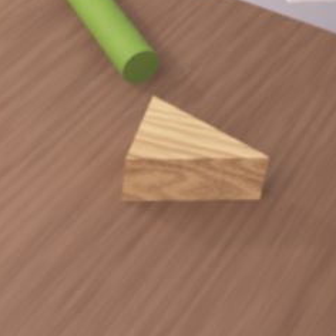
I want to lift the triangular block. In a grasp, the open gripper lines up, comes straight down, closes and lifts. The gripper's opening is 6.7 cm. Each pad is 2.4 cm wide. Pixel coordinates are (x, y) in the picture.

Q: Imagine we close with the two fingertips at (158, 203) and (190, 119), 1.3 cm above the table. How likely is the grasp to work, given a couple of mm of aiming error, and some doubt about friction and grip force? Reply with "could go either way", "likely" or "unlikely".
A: likely
